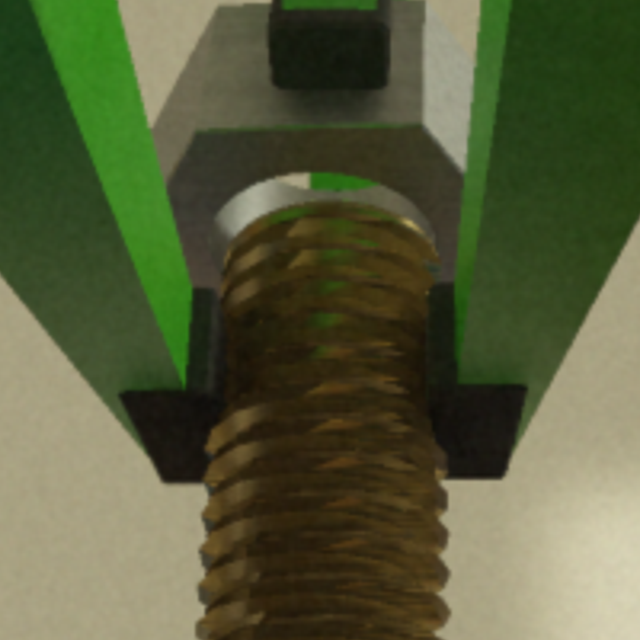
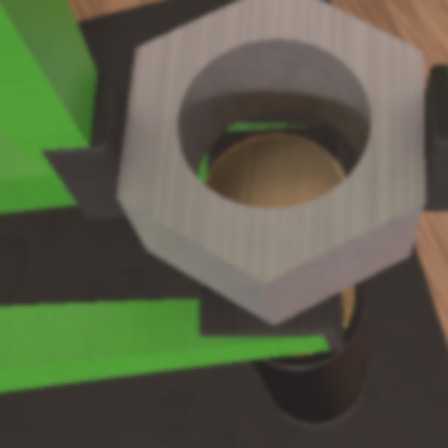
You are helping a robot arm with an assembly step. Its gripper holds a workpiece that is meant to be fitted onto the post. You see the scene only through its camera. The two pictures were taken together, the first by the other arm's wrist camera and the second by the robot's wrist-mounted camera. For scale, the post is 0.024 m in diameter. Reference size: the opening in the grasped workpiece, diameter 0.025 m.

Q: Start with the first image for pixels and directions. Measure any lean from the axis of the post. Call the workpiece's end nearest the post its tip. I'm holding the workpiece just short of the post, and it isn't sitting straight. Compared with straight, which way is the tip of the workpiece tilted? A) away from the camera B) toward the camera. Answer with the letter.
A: B

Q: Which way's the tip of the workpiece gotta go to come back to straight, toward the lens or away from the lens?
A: Away

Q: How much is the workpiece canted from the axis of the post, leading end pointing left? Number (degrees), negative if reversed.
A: 1

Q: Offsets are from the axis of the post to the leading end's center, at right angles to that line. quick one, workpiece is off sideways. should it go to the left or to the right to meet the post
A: to the right

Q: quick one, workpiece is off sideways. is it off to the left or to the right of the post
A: to the left

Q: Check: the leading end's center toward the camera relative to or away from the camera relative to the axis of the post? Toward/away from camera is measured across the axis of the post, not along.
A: Away

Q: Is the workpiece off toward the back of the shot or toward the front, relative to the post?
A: Toward the back
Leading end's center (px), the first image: (322, 249)
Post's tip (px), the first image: (332, 263)
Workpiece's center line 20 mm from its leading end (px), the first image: (331, 125)
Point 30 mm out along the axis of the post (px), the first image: (340, 72)
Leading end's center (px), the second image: (280, 182)
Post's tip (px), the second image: (273, 198)
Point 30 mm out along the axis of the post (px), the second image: (250, 99)
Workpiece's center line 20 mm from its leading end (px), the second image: (273, 120)
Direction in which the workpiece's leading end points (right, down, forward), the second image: [-0.02, 0.17, 0.98]
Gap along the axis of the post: 3 mm
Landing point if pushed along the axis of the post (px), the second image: (282, 190)
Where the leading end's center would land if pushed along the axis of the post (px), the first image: (321, 270)

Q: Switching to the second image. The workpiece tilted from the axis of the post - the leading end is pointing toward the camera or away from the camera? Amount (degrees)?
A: Away, 2°
